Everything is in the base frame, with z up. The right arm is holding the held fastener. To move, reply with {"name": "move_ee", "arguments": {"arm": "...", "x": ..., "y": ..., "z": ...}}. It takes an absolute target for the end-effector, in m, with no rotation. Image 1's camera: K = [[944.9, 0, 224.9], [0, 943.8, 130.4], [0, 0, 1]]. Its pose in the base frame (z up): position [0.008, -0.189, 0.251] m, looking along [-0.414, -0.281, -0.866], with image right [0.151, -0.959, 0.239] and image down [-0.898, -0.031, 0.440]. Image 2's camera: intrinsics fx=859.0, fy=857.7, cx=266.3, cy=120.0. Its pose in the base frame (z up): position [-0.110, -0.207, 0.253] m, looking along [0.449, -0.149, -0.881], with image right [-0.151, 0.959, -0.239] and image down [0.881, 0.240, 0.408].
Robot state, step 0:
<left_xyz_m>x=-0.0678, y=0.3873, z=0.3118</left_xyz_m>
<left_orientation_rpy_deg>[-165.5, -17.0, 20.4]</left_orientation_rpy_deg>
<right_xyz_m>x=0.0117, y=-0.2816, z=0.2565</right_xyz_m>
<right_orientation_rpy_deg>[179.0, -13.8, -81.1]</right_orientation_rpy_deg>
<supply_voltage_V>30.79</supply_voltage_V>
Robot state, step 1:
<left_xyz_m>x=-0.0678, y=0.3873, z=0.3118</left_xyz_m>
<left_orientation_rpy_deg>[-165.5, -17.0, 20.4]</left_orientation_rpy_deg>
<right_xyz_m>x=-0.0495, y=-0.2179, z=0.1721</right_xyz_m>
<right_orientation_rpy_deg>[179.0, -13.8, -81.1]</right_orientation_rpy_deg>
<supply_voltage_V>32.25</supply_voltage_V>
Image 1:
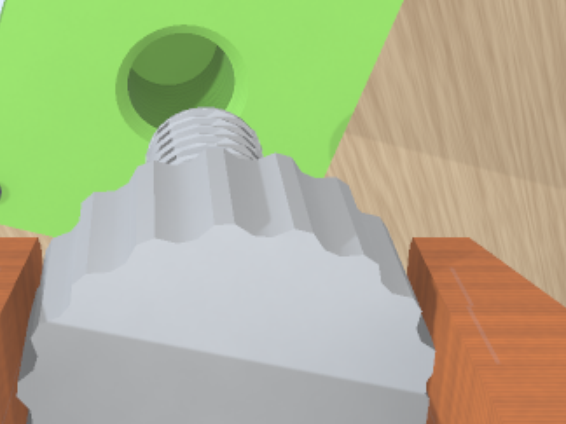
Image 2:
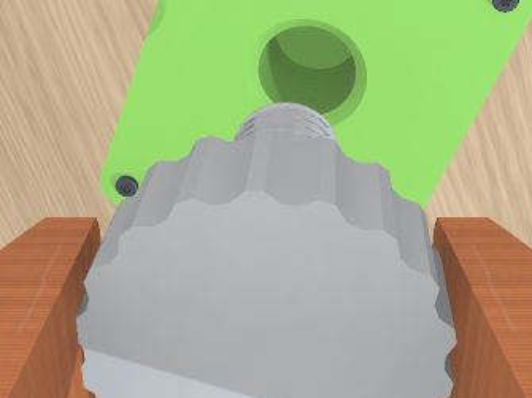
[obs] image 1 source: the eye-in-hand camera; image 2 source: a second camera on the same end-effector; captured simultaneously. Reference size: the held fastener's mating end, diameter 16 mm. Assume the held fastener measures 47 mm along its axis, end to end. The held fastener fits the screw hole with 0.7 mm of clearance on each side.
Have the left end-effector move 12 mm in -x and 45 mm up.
{"name": "move_ee", "arguments": {"arm": "left", "x": -0.0798, "y": 0.3873, "z": 0.3568}}
